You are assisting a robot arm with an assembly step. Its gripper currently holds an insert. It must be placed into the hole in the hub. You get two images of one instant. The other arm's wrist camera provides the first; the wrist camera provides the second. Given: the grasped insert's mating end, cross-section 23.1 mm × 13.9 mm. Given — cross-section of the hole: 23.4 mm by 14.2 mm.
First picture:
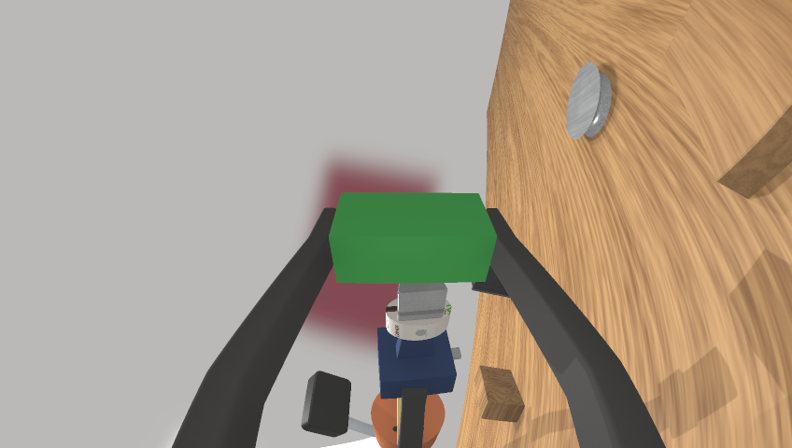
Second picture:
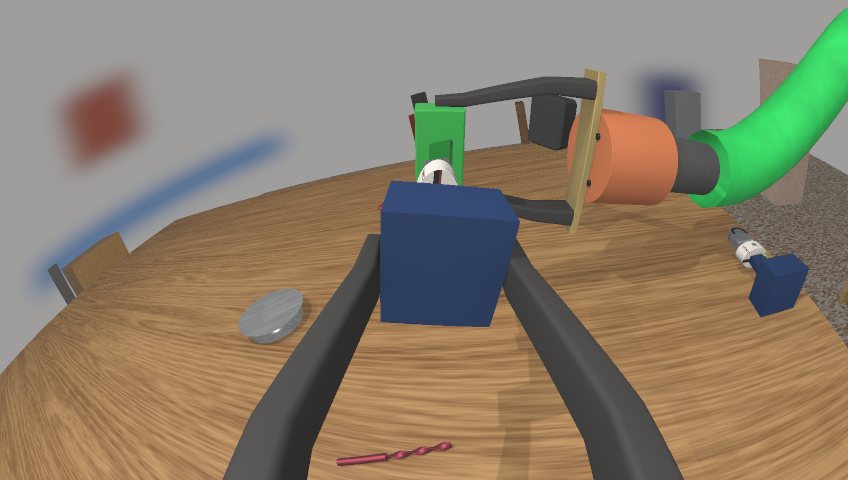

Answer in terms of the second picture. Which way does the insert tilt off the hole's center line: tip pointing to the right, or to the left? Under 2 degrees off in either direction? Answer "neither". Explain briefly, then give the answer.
Tip at (435, 175)
50 mm back along its center line: (438, 219)
If it were straight, that would be at (438, 219)
The difference has a component of 0.0 px to the left
At about 2.34 px/mm, that's 0.0 / 2.34 = 0.0 mm
Its tail end leans asin(0.0 / 50) = 0° that way
=> neither
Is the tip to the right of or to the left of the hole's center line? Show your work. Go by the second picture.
Tip at (435, 175), hole at (440, 158)
Gap along the axis ≈ 16.7 mm
Pushed straight in, it lands at (434, 165)
Its miss has a component of 7.4 px to the left
Scale that way ≈ 1.65 px/mm
Offset = 7.4 / 1.65 = 4.5 mm
=> Left
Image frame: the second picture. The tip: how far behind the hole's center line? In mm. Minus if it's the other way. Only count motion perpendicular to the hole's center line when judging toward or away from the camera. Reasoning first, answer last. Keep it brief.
The second picture: tip at (435, 175), hole at (440, 158)
The first picture: tip at (421, 280), hole at (412, 260)
Let g be the gap along the axis, d the offset away from the second picture's camera, and s the offset to the right in the second picture
s ≈ -4.5 mm
In the second picture it looks 9.4 mm out along the axis: 0.33 g + 0.94 d + 0.03 s = 9.4
In the first picture it looks 9.4 mm out along the axis: 0.74 g + 0.03 d + 0.67 s = 9.4
Solving: g = 16.6 mm, d = 4.3 mm
=> +4.3
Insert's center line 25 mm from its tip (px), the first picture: (418, 313)
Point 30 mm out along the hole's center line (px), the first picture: (410, 305)
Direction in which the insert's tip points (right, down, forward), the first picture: [0.00, -0.81, -0.58]
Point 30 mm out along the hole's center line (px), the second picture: (443, 176)
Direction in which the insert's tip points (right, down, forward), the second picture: [0.00, -0.55, 0.84]
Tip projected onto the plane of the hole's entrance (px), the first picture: (423, 254)
